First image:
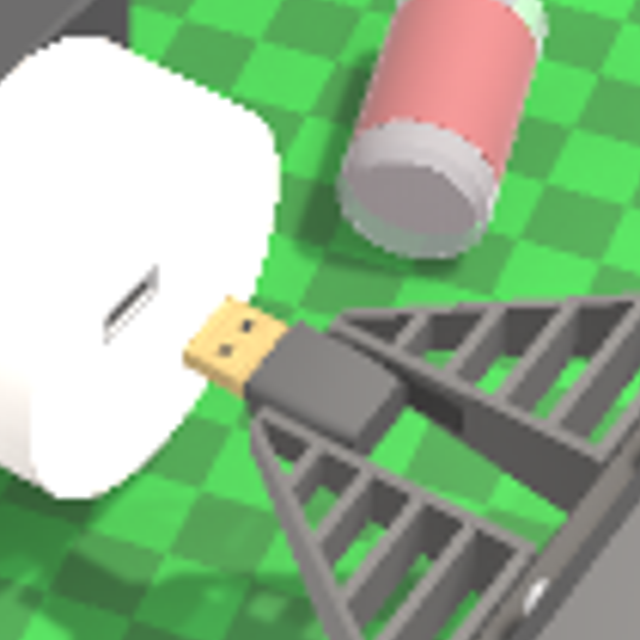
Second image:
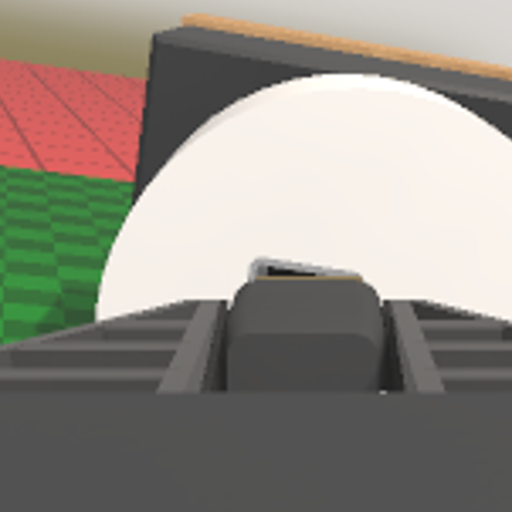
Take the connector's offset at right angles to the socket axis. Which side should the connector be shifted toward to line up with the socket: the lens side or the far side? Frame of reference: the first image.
the far side

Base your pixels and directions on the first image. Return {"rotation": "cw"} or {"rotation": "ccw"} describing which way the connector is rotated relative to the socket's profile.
{"rotation": "ccw"}

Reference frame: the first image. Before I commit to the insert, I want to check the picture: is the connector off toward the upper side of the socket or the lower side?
It's off toward the upper side in the picture.

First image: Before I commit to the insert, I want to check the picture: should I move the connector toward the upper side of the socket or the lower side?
Move it toward the lower side in the picture.

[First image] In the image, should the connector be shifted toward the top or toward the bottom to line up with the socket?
Toward the bottom
